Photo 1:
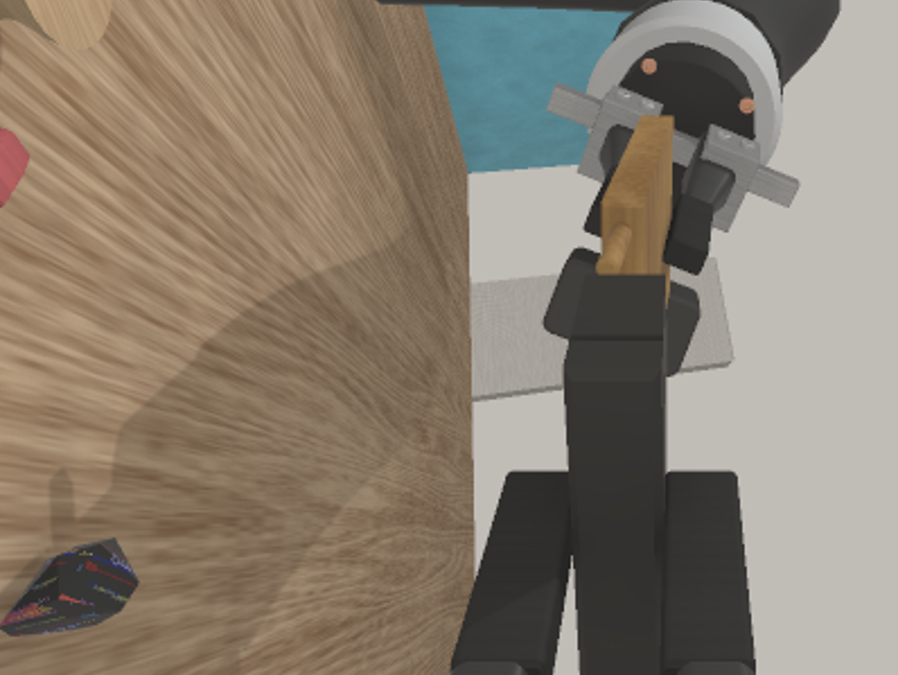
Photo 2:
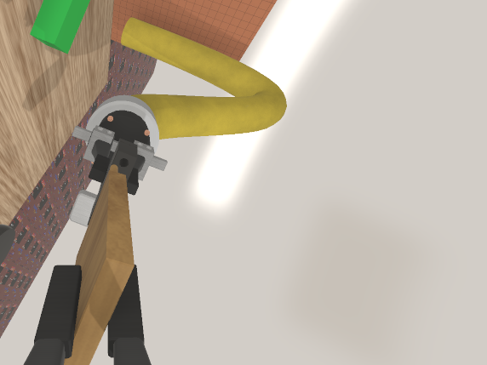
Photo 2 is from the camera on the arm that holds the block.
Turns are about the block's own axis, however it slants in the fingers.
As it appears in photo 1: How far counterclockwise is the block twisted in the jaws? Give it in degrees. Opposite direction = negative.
20
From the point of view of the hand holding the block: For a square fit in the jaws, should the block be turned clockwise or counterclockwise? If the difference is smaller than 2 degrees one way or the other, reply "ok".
counterclockwise
